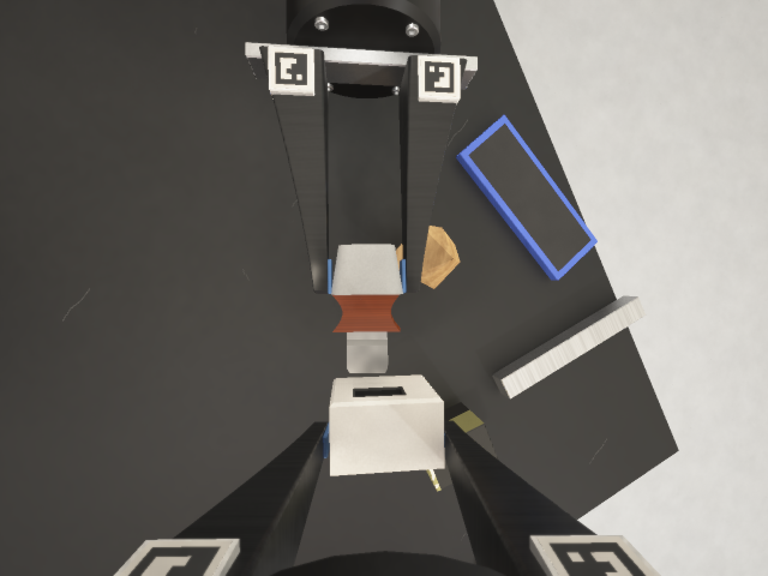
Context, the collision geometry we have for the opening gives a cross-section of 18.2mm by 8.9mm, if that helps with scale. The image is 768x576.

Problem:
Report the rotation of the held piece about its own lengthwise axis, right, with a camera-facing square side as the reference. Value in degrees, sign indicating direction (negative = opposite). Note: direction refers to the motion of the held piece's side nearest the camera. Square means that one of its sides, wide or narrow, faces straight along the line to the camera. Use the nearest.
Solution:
-5

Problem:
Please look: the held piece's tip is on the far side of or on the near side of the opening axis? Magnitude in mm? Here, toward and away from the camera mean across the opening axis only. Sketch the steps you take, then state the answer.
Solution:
Leading end at (368, 370), opening at (378, 391)
Gap along the axis ≈ 4.0 mm
Pushed straight in, it lands at (368, 380)
Its miss has a component of 11.7 px to the far side
Scale that way ≈ 0.72 px/mm
Offset = 11.7 / 0.72 = 16.2 mm
=> 16.2 mm to the far side

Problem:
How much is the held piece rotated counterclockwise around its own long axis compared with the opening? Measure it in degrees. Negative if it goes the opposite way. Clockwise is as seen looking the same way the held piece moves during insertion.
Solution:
-8

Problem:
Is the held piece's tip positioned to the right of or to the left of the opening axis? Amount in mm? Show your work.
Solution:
Leading end at (368, 370), opening at (378, 391)
Gap along the axis ≈ 4.0 mm
Pushed straight in, it lands at (368, 380)
Its miss has a component of 10.5 px left
Scale that way ≈ 2.44 px/mm
Offset = 10.5 / 2.44 = 4.3 mm
=> 4.3 mm left
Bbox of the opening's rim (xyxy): [354, 387, 404, 396]
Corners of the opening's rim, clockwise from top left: (354, 389), (400, 387), (404, 394), (355, 396)
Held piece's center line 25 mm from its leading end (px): (367, 313)
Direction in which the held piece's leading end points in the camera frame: [0.01, 1.00, 0.01]
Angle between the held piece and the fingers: 0°
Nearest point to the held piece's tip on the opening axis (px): (378, 381)
